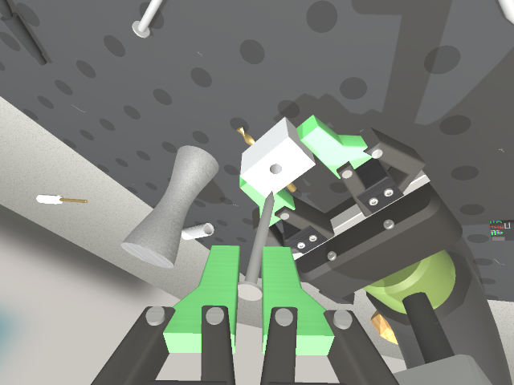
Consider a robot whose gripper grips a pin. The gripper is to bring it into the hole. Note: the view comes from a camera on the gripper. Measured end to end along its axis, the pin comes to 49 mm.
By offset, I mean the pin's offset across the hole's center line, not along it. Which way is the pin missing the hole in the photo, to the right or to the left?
It's missing it to the left.
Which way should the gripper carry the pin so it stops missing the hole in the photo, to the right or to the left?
It should carry it to the right.
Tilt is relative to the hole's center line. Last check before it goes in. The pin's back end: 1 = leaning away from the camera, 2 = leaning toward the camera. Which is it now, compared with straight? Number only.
1
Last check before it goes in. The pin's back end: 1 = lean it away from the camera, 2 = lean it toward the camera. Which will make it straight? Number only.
2
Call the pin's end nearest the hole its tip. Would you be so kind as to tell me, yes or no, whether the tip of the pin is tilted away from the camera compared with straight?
No
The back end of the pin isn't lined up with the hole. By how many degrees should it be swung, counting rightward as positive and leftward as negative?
+10.7°
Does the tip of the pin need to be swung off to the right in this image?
No.
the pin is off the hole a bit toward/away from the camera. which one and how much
away, 9.5 mm
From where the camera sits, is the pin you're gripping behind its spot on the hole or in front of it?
Behind
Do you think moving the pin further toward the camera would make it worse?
No
